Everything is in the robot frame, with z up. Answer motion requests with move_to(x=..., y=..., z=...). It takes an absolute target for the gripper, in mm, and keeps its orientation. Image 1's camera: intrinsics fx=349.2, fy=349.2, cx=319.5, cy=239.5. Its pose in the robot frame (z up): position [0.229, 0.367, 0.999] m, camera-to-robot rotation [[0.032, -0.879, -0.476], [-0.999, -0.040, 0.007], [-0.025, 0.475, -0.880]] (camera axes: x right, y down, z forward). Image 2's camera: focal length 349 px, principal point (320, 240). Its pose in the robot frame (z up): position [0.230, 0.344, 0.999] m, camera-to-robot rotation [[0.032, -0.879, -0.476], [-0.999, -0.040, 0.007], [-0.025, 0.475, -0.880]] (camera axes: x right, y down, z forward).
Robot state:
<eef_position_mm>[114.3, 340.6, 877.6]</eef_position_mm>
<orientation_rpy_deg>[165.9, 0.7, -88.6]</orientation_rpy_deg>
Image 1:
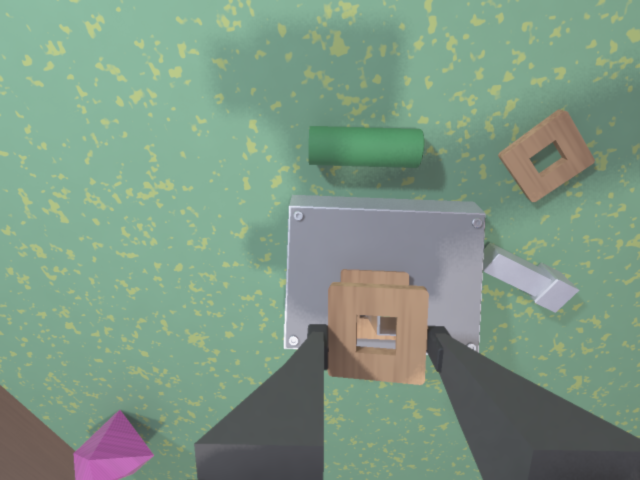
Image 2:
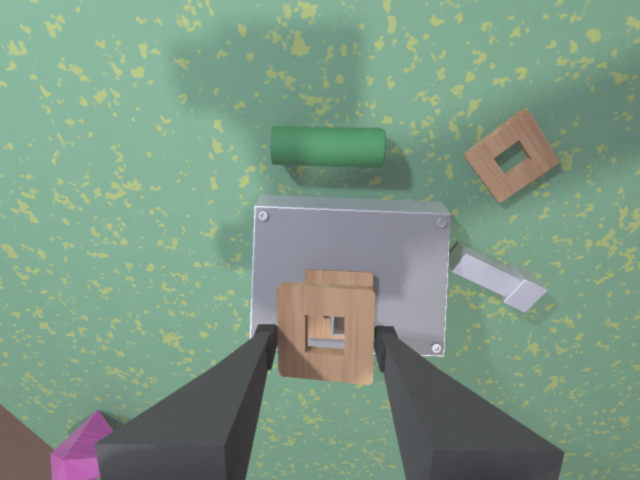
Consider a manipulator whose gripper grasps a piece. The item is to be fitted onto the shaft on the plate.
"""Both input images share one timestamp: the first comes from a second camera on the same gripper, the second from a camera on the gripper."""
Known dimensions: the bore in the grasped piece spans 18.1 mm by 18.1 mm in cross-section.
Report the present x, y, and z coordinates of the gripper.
[114.3, 340.6, 877.6]

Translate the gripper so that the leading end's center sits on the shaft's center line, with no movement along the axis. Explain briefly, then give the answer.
Now at [114.3, 340.6, 877.6]
Move by [-1.0, -8.0, 0.5]
x: 114.3 - 1.0 = 113.3
y: 340.6 - 8.0 = 332.6
z: 877.6 + 0.5 = 878.1
=> move_to(x=113.3, y=332.6, z=878.1)

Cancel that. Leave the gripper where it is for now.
move_to(x=114.3, y=340.6, z=877.6)
